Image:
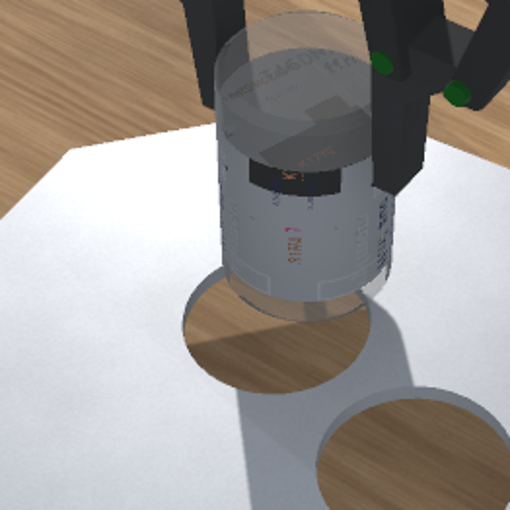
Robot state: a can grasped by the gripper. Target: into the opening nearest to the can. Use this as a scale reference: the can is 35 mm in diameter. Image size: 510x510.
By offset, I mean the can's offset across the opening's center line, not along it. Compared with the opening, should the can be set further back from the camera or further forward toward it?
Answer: Further forward
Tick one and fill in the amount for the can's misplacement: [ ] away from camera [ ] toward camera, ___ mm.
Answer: Away from camera, 8.0 mm
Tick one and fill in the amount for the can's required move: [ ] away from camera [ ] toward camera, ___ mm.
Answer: Toward camera, 8.0 mm
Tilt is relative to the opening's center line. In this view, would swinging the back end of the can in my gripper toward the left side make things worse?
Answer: No
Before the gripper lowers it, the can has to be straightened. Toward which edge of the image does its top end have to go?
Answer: Left
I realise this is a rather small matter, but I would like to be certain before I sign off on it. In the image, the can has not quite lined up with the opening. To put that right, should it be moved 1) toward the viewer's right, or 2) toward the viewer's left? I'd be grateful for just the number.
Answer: 2
